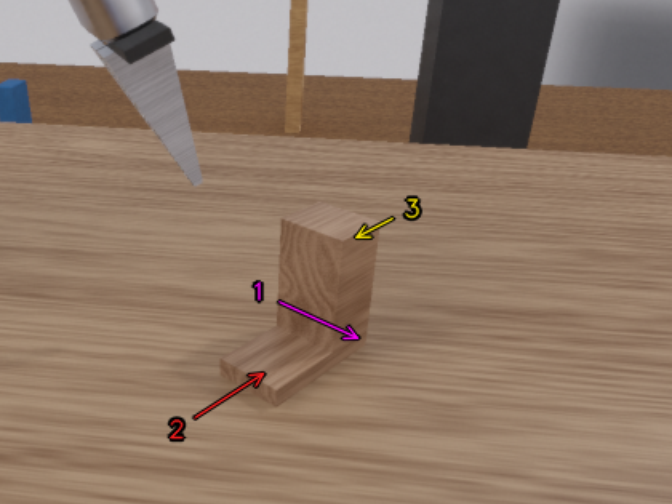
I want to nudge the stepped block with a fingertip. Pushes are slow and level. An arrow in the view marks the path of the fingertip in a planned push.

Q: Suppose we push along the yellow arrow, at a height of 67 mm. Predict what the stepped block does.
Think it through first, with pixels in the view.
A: The push goes from (392, 218) to (356, 237).
In the view, it goes mostly left.
The center of mass is at (317, 297). Projected to the push's height, it's at (322, 237).
The push's line passes below the center of mass.
Pushing left, below the center of mass, turns it clockwise.
Answer: It slides, and turns clockwise by about 20° (seen from above).
